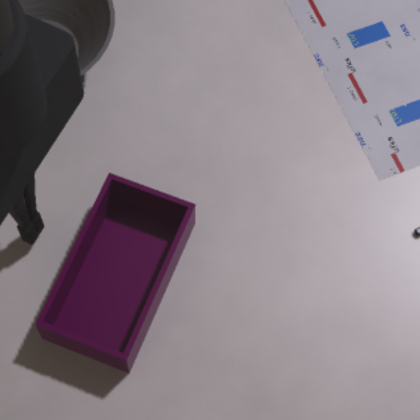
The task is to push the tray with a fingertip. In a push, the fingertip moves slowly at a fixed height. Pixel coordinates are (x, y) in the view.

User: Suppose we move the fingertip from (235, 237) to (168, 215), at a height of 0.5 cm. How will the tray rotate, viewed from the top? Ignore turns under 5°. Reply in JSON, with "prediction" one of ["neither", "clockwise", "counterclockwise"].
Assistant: {"prediction": "counterclockwise"}

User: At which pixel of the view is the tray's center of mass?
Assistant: (119, 273)
